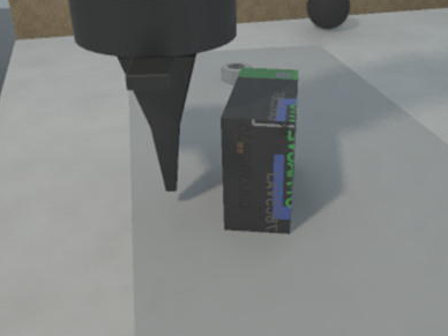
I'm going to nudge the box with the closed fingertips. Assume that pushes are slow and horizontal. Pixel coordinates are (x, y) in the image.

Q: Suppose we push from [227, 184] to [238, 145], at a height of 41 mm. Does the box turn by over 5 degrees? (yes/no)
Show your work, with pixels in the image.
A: In the image, it goes mostly up.
The center of mass is at [263, 144]. Projected to the push's height, it's at [264, 129].
The push's line passes left of the center of mass.
Pushing up, left of the center of mass, turns it clockwise.
Answer: yes
